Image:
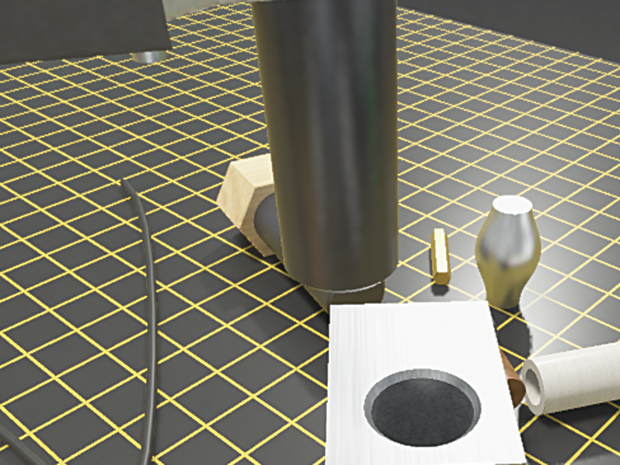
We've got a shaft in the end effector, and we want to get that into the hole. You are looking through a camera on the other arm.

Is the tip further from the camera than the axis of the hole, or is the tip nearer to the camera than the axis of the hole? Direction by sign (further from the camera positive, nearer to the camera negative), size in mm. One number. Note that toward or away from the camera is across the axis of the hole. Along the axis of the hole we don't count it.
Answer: 7
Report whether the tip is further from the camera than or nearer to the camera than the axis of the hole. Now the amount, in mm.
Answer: further, 7 mm
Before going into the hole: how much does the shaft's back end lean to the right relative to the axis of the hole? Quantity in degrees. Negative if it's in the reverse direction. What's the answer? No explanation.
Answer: 0
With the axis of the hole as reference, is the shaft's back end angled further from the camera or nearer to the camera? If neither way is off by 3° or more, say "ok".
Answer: ok
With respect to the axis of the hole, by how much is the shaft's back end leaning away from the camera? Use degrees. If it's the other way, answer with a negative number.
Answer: 0
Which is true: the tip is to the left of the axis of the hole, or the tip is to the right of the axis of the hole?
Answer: left
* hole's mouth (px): (422, 405)
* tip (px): (342, 264)
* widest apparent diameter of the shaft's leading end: 101 px
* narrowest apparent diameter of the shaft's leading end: 53 px
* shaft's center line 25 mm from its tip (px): (335, 165)
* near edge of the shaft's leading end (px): (340, 292)
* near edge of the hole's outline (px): (425, 442)
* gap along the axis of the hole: 40 mm
